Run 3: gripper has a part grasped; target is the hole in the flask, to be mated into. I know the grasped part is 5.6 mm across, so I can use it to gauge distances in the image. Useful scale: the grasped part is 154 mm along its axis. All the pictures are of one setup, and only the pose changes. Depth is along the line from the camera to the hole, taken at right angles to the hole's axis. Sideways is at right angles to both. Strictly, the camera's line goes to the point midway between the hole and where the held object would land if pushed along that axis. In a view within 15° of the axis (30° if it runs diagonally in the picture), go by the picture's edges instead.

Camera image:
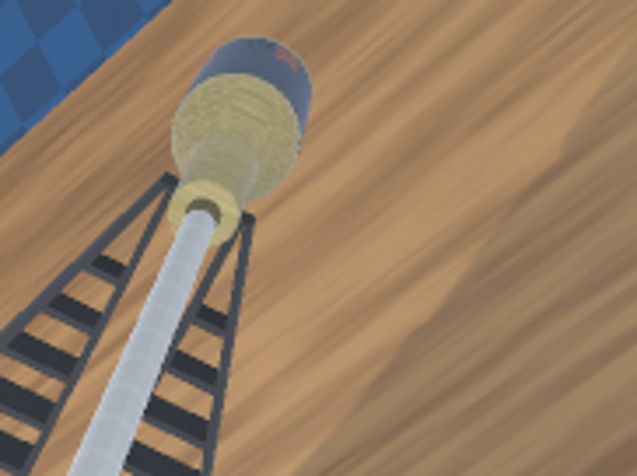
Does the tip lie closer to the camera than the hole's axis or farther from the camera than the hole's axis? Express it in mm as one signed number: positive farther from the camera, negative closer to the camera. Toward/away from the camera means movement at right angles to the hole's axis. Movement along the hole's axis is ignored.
0
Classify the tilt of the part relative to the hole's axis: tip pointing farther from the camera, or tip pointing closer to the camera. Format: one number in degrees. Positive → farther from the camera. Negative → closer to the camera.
0
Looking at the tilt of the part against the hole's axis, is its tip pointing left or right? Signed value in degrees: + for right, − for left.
0
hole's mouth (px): (203, 214)
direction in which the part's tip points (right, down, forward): [0.00, -0.29, 0.96]

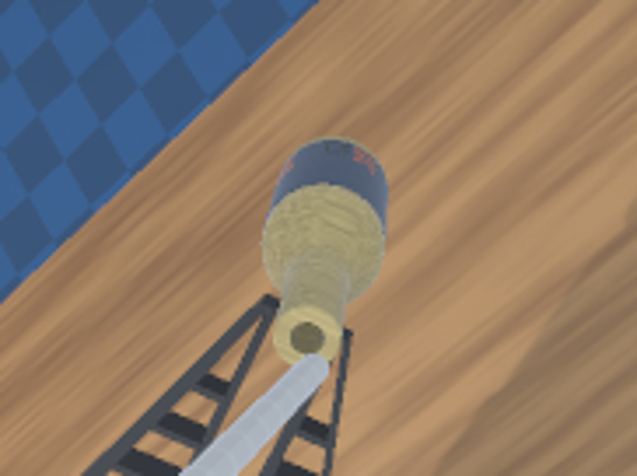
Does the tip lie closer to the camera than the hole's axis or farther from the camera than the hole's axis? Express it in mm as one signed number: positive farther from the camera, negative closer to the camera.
0
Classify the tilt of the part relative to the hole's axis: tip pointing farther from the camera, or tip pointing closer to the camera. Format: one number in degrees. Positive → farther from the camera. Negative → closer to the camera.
10
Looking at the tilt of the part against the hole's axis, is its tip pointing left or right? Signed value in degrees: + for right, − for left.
10
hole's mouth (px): (307, 338)
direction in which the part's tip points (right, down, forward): [0.14, -0.10, 0.99]

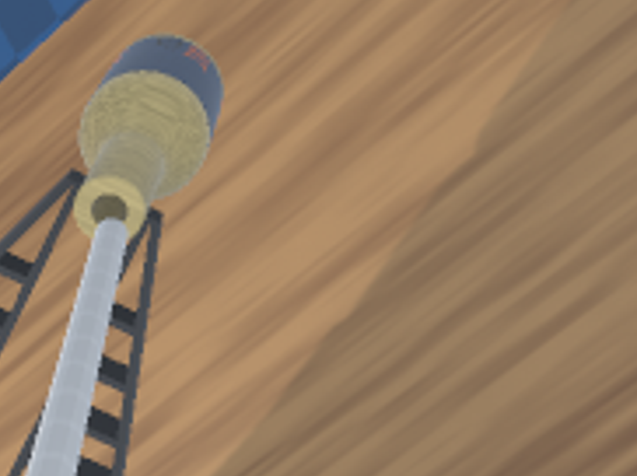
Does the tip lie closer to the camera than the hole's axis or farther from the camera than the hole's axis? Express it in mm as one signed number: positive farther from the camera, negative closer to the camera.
1
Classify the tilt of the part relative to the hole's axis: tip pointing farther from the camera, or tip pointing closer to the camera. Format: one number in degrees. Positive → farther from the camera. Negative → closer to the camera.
2
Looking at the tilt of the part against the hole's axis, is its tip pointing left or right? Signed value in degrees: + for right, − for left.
-3
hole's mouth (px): (109, 210)
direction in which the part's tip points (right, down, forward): [-0.11, -0.28, 0.95]

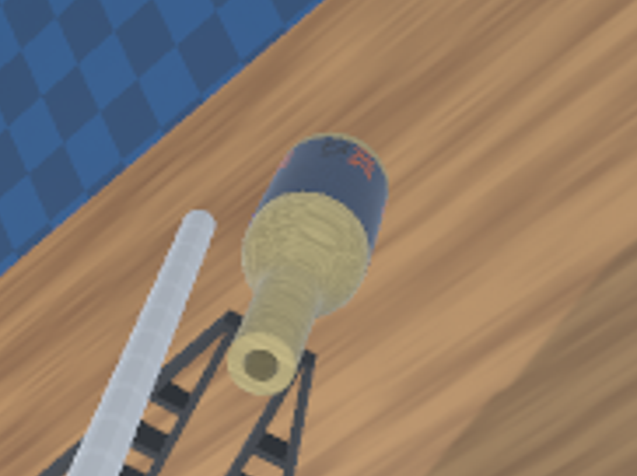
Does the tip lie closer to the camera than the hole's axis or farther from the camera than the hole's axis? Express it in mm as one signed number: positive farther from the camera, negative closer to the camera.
-21
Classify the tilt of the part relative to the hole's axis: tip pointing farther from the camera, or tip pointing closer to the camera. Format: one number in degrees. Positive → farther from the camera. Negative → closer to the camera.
5
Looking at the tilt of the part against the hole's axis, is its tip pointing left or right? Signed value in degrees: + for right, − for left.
-3
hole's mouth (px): (260, 365)
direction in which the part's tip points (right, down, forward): [0.00, -0.29, 0.96]

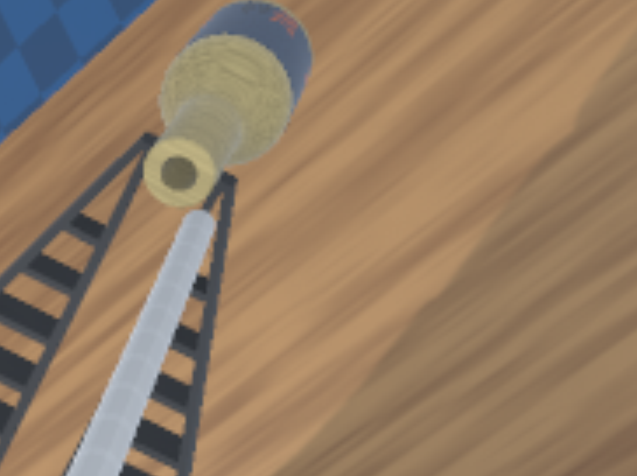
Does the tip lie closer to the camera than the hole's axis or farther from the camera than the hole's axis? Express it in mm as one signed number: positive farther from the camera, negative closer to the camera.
6
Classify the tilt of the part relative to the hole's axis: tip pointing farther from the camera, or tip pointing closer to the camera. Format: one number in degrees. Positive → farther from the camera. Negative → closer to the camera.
2
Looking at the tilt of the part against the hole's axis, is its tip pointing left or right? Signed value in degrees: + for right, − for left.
-2
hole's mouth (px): (178, 173)
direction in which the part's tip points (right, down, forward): [0.00, -0.29, 0.96]
